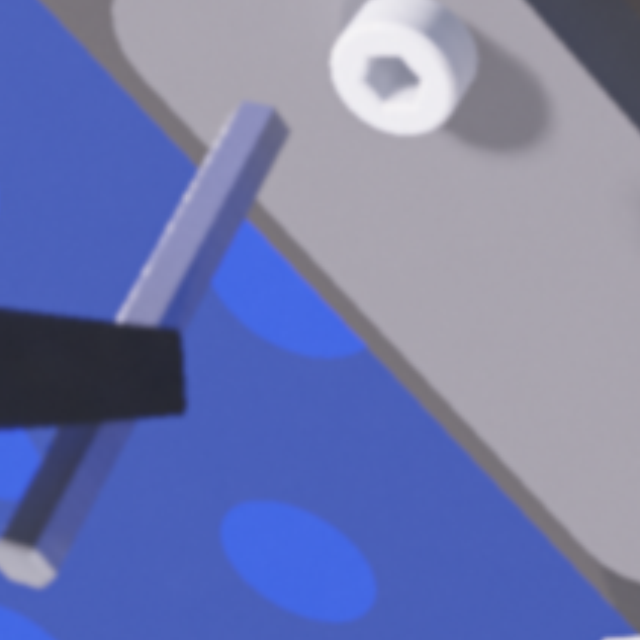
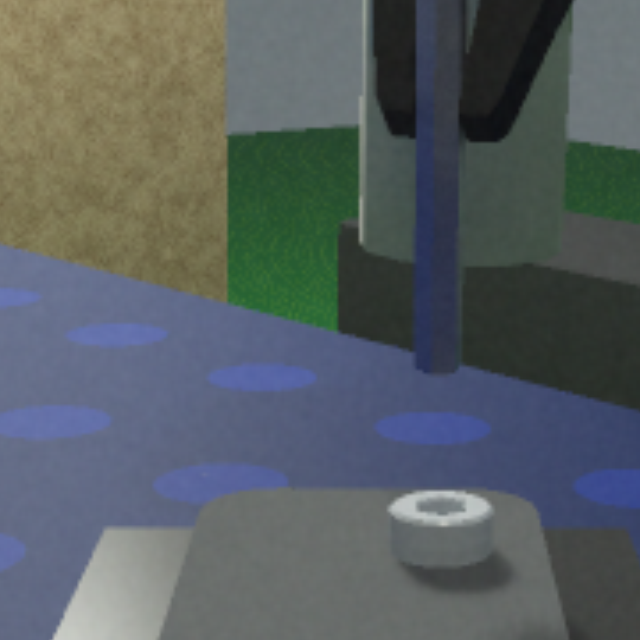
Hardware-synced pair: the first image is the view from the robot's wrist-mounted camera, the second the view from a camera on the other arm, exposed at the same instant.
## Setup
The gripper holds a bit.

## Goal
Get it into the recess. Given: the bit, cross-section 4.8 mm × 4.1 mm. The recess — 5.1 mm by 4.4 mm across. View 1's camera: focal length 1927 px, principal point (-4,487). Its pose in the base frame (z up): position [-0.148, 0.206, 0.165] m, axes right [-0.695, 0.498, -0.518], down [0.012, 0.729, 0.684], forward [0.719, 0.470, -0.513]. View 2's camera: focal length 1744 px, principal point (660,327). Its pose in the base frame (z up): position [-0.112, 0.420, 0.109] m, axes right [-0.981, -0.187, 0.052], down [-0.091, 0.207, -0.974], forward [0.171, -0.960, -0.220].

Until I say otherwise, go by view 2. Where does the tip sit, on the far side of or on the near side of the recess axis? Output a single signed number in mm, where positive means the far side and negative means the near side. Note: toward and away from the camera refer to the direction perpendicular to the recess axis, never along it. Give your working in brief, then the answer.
View 2: tip at (438,368), recess at (441,505)
View 1: tip at (261,122), recess at (391,82)
Let g be the gap along the axis, d the offset away from view 2's camera, and s the offset to the right in view 2
s ≈ -0.7 mm
In view 2 it looks 13.4 mm out along the axis: 0.95 g + 0.32 d = 13.4
In view 1 it looks -5.9 mm across the axis (right is positive): -0.95 d + 0.32 s = -5.9
Solving: g = 12.1 mm, d = 6.0 mm
Final answer: 6.0
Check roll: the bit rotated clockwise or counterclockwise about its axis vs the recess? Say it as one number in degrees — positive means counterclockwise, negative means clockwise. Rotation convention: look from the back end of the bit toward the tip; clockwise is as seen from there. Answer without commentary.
-17
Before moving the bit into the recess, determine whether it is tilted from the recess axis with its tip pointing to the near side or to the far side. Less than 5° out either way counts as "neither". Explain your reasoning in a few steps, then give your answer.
If it were straight, the bit would be seen about 76° from end-on
It's seen about 68° from end-on
Its back end leans 76 - 68 = 8° to the near side, so its tip points to the far side
Final answer: Far side
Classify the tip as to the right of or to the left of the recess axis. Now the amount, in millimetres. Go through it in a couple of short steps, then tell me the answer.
Tip at (438,368), recess at (441,505)
Gap along the axis ≈ 12.1 mm
Pushed straight in, it lands at (435,486)
Its miss has a component of 7.1 px left
Scale that way ≈ 10.31 px/mm
Offset = 7.1 / 10.31 = 0.7 mm
Final answer: 0.7 mm left
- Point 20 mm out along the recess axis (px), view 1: (272,247)
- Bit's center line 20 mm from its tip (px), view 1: (150,326)
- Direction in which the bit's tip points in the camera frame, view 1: [0.43, -0.77, 0.47]
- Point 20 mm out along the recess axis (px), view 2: (447,302)
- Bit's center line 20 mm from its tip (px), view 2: (440,170)
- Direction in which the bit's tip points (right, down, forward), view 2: [-0.05, 0.94, 0.34]
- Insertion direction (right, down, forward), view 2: [-0.05, 0.97, 0.22]
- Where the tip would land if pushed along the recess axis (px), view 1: (334,27)
